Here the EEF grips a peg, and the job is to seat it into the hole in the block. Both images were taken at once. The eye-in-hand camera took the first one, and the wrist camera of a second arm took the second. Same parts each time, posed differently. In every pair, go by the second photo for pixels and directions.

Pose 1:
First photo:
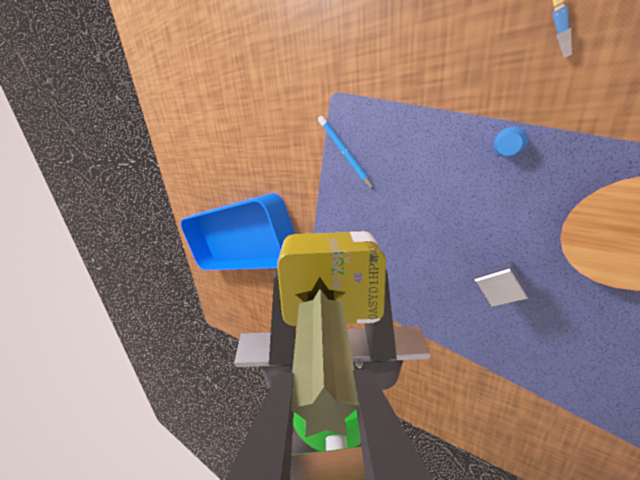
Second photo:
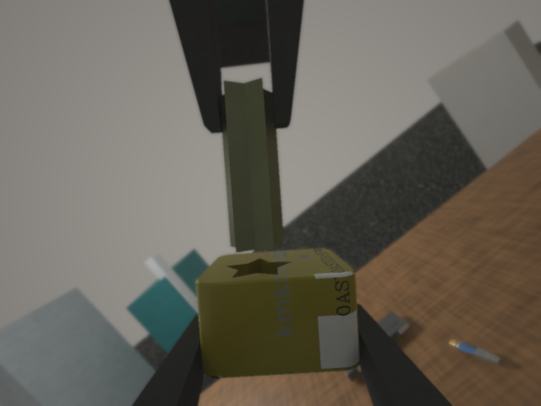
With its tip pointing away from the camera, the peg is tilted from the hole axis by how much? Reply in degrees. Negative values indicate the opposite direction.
0

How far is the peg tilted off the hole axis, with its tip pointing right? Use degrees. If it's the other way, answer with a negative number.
0

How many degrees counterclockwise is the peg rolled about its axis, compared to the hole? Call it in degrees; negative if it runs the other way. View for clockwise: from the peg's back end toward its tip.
0

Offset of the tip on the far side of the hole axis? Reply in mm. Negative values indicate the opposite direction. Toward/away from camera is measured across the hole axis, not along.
0

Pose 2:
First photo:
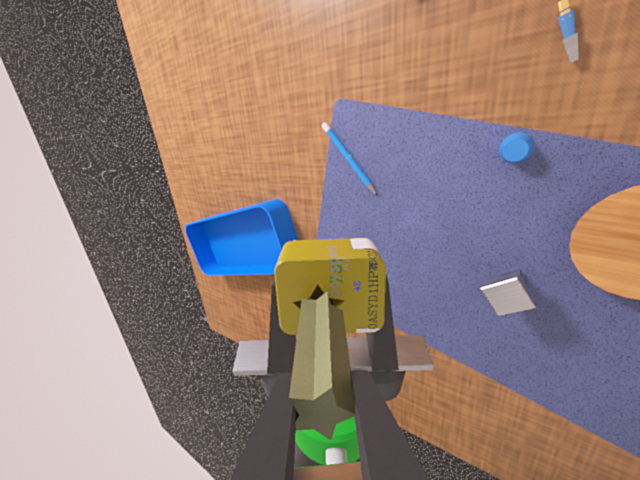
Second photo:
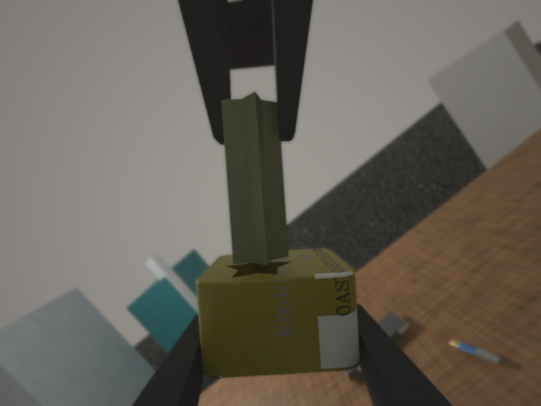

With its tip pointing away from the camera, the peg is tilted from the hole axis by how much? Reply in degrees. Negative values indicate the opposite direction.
0

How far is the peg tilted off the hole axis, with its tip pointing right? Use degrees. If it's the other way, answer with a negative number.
0

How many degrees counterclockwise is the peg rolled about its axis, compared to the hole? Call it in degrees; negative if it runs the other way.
-20

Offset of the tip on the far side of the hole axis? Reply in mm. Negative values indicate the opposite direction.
1

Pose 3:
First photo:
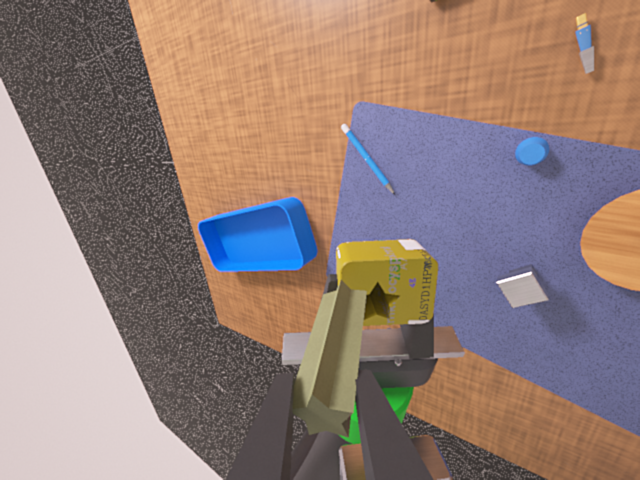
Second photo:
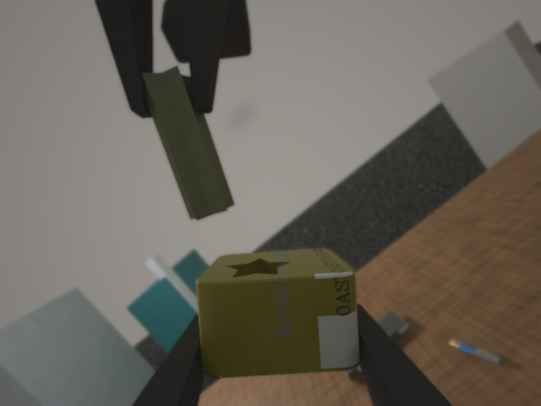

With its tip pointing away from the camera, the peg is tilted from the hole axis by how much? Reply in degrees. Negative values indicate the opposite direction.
6

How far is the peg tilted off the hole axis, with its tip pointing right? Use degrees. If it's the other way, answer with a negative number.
14

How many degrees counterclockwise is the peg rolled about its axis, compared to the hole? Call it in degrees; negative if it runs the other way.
12

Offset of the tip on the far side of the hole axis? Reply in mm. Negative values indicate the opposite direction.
17
